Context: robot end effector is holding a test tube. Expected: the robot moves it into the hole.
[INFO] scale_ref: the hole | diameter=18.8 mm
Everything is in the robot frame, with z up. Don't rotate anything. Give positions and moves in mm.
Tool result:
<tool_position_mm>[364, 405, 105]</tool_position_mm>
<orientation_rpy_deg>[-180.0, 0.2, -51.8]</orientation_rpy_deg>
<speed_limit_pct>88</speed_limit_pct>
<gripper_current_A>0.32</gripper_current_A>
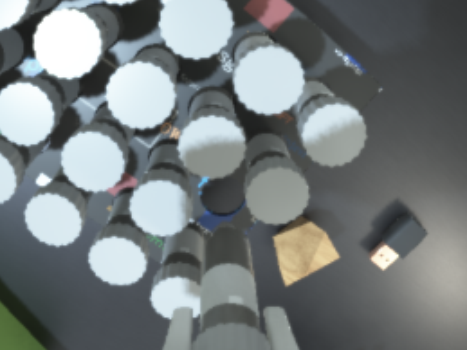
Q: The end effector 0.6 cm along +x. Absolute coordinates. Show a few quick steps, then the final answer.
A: Now at [364, 405, 105]
Move by [6, 0, 0]
x: 364 + 6 = 370
y: 405 + 0 = 405
z: 105 + 0 = 105
Answer: [370, 405, 105]
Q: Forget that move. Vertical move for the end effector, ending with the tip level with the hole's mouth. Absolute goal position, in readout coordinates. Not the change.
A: [364, 405, 82]
